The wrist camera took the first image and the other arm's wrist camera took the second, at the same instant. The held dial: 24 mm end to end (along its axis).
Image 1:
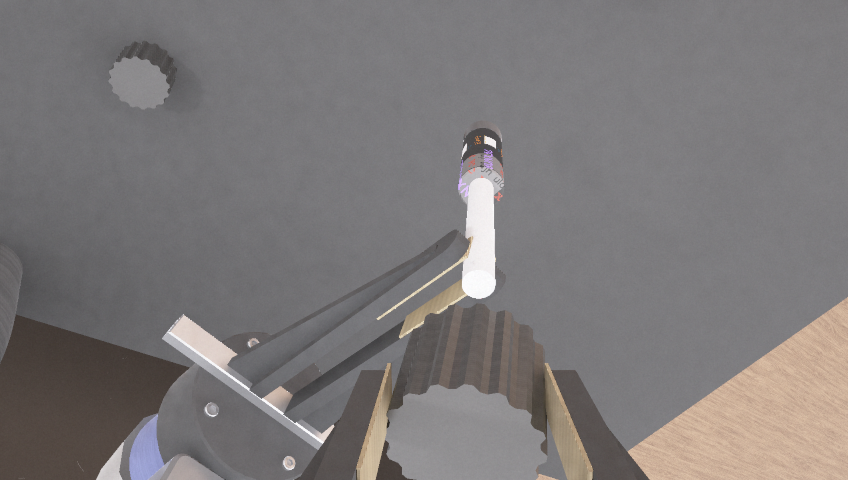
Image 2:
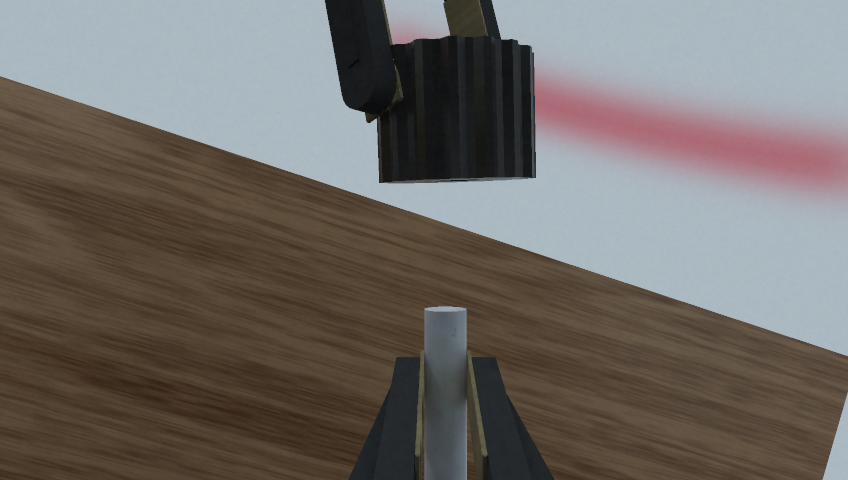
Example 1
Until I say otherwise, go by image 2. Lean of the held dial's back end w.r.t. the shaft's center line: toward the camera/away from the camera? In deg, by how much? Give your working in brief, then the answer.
Leading end at (457, 180)
20 mm back along its center line: (454, 76)
If it were straight, that would be at (457, 77)
The difference has a component of 2.1 px toward the camera
At about 1.43 px/mm, that's 2.1 / 1.43 = 1.5 mm
Its back end leans asin(1.5 / 20) = 4° that way, so its leading end points away from the camera
Answer: 4° toward

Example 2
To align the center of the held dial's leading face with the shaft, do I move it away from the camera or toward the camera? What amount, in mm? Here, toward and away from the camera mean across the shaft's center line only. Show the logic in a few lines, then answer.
Image 2: leading end at (457, 180), shaft at (445, 309)
Image 1: leading end at (475, 360), shaft at (478, 284)
Let g be the gap along the axis, d the offset away from image 2's camera, and s the offset to the right in image 2
s ≈ 2.3 mm
In image 2 it looks 24.9 mm out along the axis: 0.99 g + 0.12 d = 24.9
In image 1 it looks -0.3 mm across the axis (right is positive): 0.73 d + 0.68 s = -0.3
Solving: g = 25.5 mm, d = -2.6 mm
Answer: 2.6 mm away

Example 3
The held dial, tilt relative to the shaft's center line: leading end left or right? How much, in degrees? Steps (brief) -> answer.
Leading end at (457, 180)
20 mm back along its center line: (454, 76)
If it were straight, that would be at (457, 77)
The difference has a component of 2.9 px left
At about 5.17 px/mm, that's 2.9 / 5.17 = 0.6 mm
Its back end leans asin(0.6 / 20) = 2° that way, so its leading end points right
Answer: 2° right

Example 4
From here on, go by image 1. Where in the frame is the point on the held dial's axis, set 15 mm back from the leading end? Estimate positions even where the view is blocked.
(467, 411)

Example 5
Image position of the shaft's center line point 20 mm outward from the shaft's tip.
(477, 332)

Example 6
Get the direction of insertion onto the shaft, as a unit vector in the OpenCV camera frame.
[0.08, -0.47, 0.88]

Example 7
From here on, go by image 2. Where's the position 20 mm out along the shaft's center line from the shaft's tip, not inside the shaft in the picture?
(445, 208)

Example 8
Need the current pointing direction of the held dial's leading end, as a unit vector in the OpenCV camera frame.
[0.03, 1.00, 0.08]

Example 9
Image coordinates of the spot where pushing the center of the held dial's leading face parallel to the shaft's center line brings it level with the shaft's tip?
(457, 310)

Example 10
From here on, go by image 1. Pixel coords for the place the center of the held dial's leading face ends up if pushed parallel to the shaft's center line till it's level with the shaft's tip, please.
(477, 295)

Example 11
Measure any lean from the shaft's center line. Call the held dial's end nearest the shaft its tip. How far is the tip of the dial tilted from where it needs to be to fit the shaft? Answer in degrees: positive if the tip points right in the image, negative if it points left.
+4°

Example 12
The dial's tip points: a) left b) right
b

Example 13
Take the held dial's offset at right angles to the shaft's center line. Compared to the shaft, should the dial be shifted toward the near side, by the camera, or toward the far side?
Toward the near side, 3.5 mm.

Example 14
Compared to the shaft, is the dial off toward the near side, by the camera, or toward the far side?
Toward the far side, 3.5 mm.
